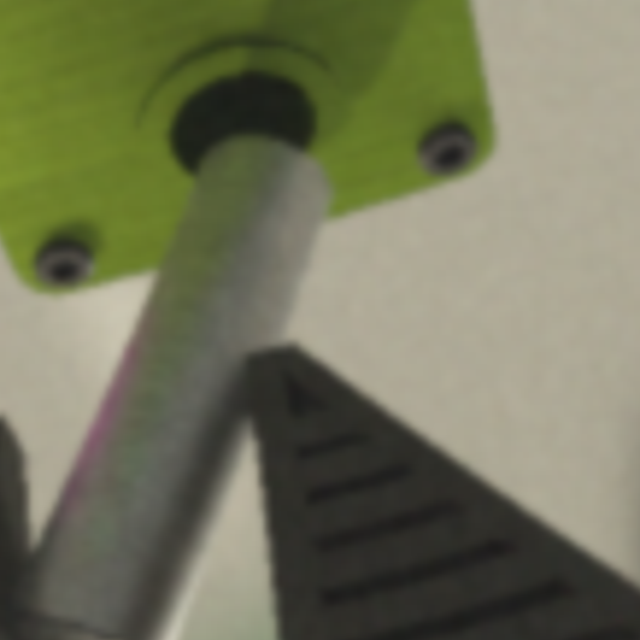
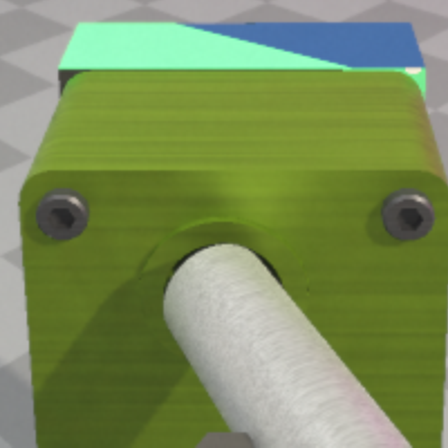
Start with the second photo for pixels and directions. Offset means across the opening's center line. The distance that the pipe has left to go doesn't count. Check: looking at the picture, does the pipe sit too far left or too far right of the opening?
Too far left
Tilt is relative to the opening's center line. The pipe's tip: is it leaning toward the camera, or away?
away
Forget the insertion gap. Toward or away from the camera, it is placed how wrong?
Too much toward the camera
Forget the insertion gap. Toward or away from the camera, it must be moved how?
Away from the camera
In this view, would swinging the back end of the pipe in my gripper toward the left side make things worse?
No
